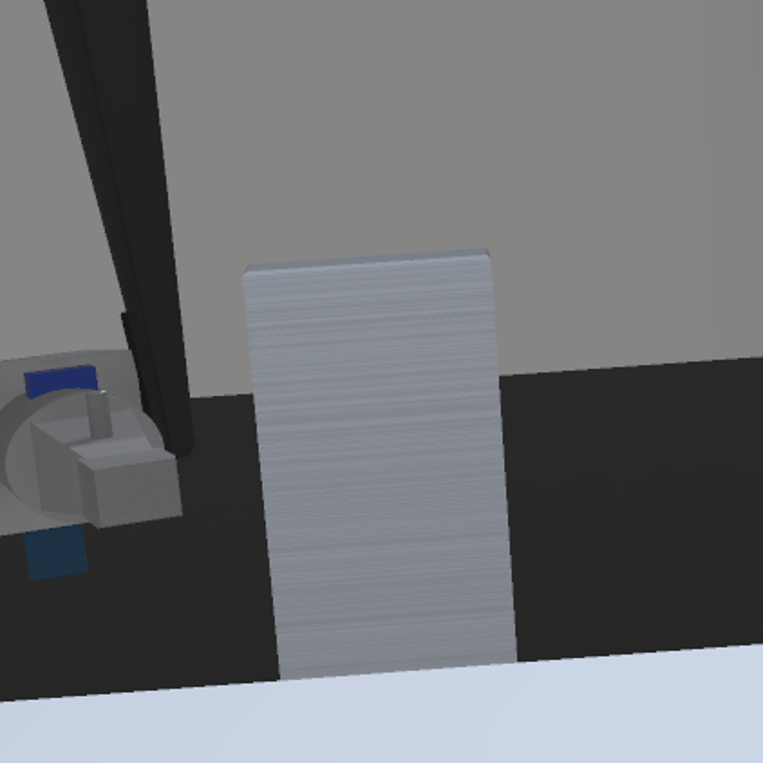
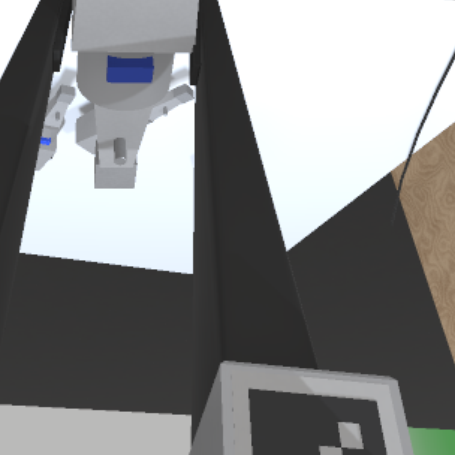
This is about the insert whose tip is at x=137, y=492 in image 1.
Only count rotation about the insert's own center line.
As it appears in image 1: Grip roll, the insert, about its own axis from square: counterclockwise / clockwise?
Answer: clockwise
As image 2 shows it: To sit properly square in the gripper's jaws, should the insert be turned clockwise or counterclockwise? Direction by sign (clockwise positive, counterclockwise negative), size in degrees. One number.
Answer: 7
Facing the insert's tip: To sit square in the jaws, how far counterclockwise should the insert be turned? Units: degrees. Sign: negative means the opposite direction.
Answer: 7
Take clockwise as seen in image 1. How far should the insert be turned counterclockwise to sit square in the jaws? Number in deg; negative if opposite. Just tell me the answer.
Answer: 7
